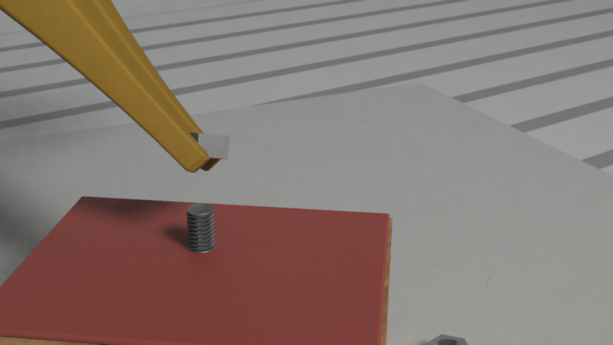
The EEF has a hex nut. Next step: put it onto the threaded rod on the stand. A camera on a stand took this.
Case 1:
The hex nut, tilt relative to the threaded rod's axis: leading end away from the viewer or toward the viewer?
Toward
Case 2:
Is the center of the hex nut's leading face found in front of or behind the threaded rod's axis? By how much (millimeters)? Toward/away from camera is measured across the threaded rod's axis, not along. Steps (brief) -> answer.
Leading end at [203, 157], threaded rod at [199, 208]
Gap along the axis ≈ 13.4 mm
Pushed straight on, it lands at [205, 200]
Its miss has a component of 8.0 px away from the viewer
Scale that way ≈ 1.46 px/mm
Offset = 8.0 / 1.46 = 5.5 mm
Final answer: 5.5 mm behind
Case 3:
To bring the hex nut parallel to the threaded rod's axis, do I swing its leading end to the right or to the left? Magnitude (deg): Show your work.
Leading end at [203, 157]
10 mm back along its center line: [205, 122]
If it were straight, that would be at [201, 124]
The difference has a component of 4.1 px to the right
At about 3.56 px/mm, that's 4.1 / 3.56 = 1.2 mm
Its upper end leans asin(1.2 / 10) = 7° that way, so its leading end points to the left
Final answer: 7 degrees right
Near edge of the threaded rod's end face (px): [200, 214]
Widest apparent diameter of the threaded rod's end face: 27 px
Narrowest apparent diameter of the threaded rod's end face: 11 px
